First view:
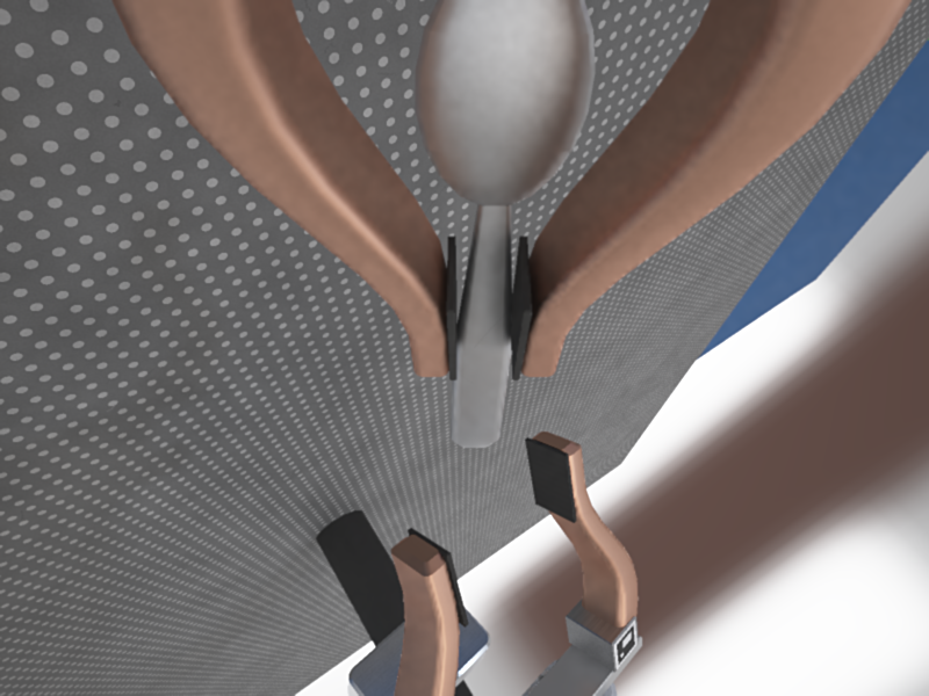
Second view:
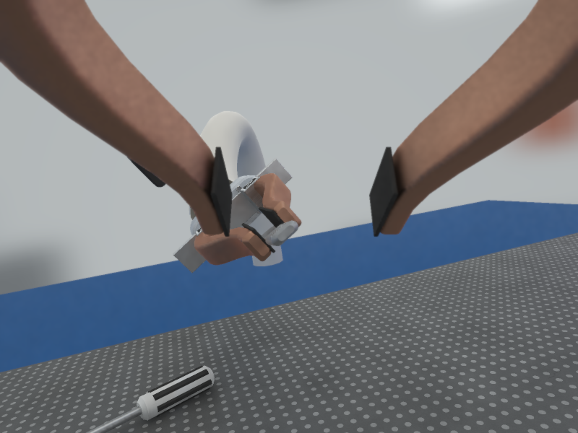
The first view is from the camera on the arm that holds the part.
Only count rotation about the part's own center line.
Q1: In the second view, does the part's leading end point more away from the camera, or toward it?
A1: toward
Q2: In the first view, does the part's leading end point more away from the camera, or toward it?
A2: away
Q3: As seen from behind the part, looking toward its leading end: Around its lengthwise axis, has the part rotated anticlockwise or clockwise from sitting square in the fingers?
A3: anticlockwise
